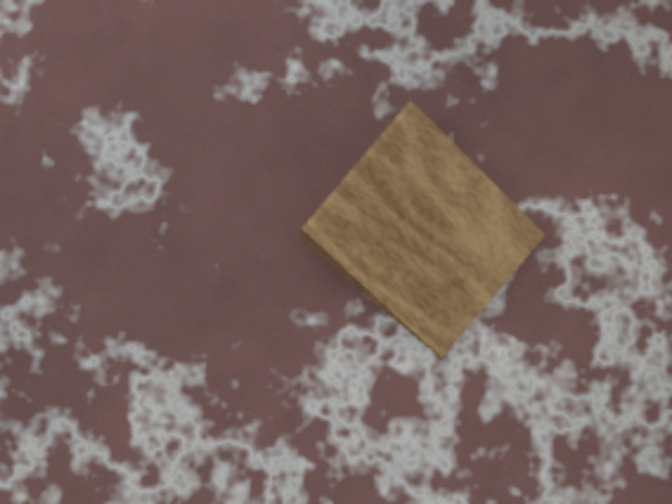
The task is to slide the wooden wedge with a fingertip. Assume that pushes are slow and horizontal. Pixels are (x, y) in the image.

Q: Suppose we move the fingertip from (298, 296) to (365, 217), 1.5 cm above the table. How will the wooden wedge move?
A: It slides, and turns clockwise by about 20° (seen from above).
